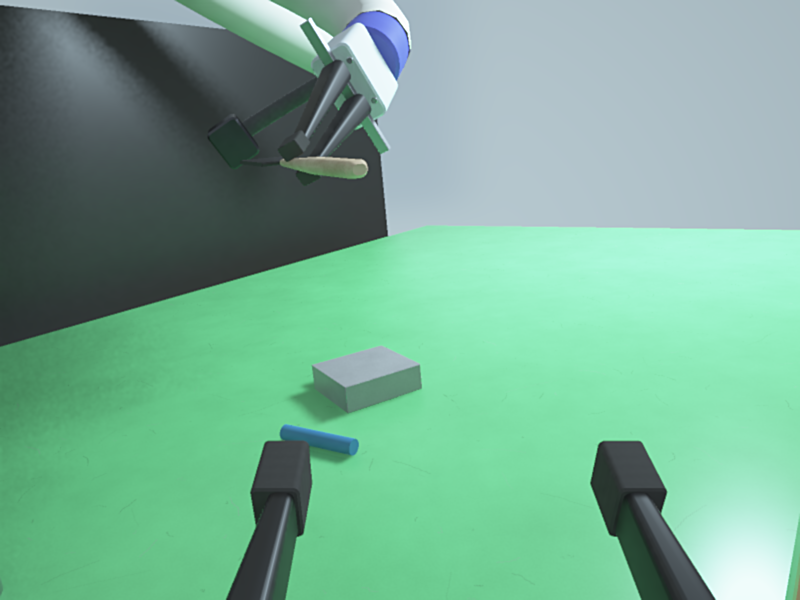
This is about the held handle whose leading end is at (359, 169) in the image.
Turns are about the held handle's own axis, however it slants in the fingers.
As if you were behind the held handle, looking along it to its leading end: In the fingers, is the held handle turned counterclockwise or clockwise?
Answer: Counterclockwise

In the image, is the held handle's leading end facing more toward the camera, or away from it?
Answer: Toward

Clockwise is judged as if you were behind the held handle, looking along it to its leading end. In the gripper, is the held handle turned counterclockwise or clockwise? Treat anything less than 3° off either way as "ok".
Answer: Counterclockwise
